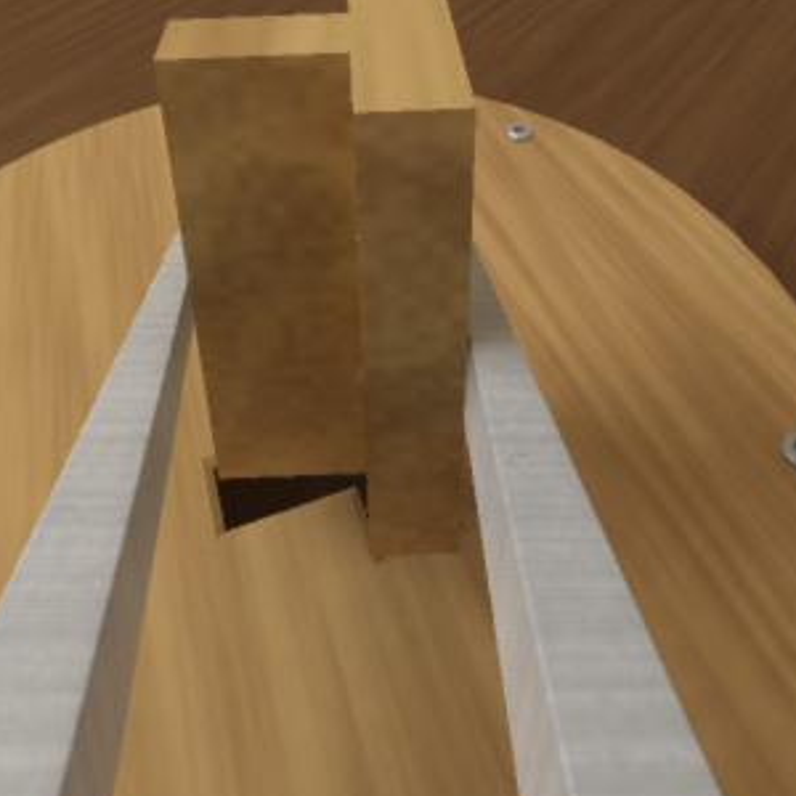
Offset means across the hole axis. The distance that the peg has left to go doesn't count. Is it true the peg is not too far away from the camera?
Yes

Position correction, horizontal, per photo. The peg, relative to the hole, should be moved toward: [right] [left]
Left

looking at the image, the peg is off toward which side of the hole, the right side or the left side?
the right side

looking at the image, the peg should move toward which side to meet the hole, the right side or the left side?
the left side

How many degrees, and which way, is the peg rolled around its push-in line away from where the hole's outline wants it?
17° clockwise.

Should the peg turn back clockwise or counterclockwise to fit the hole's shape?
counterclockwise

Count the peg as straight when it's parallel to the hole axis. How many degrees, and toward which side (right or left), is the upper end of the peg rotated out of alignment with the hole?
2° to the right

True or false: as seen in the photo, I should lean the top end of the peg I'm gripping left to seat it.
True

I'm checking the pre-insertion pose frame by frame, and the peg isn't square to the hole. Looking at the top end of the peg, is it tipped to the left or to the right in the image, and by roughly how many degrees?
To the right, about 2°
